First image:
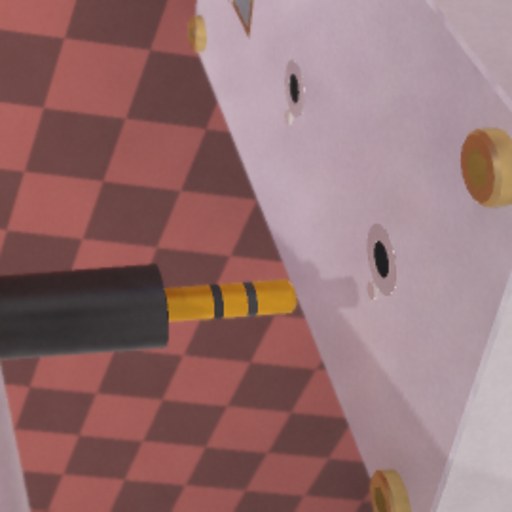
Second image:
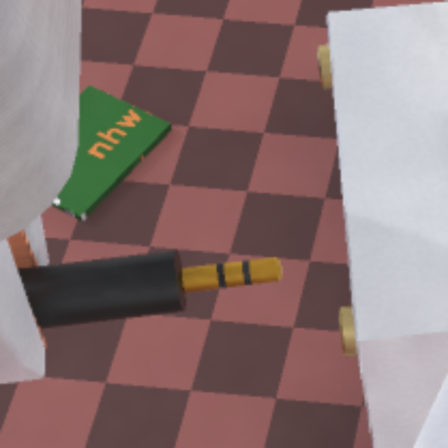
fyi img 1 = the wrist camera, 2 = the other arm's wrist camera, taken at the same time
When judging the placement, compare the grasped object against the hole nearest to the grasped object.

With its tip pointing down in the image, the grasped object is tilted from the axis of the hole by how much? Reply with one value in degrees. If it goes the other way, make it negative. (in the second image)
-1

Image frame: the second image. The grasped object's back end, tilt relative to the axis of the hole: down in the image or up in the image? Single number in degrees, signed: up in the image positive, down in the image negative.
-1

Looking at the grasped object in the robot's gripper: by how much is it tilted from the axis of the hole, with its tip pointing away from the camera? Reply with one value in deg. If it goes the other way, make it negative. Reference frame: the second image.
0

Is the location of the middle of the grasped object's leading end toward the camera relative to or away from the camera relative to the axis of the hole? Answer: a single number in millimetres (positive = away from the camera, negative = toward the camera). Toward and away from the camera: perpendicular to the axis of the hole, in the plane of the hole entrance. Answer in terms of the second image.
-3.2

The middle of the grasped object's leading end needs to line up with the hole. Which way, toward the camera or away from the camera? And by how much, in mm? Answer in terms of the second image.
away, 3.2 mm
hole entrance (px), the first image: (381, 259)
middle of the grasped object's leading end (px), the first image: (293, 295)
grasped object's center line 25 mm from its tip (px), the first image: (56, 313)
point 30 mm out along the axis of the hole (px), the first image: (100, 278)
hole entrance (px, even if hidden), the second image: (354, 264)
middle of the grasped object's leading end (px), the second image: (281, 268)
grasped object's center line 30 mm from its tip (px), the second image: (63, 294)
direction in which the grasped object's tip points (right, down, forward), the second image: [0.99, -0.12, 0.12]
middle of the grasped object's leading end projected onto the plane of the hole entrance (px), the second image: (353, 260)
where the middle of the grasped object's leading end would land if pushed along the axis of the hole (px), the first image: (389, 289)

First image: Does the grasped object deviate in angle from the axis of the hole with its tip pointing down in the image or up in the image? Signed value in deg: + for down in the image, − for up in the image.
0
